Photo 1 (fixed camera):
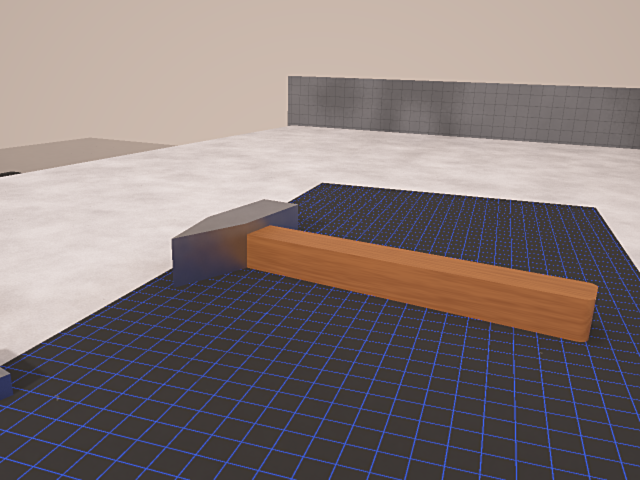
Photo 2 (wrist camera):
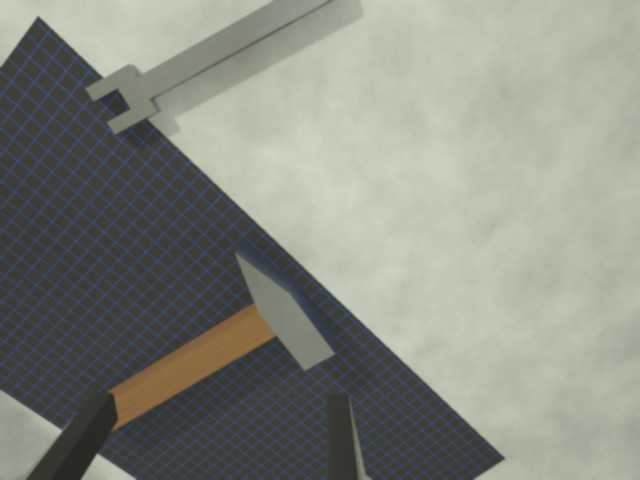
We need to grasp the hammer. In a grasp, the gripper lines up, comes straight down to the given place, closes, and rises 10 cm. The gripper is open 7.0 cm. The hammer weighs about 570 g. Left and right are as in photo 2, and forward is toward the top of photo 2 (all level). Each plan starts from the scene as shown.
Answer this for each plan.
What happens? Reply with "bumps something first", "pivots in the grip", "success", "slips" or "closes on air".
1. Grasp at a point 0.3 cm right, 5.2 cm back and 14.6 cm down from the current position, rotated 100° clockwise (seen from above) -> closes on air
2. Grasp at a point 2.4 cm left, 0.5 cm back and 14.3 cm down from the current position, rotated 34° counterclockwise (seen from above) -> closes on air
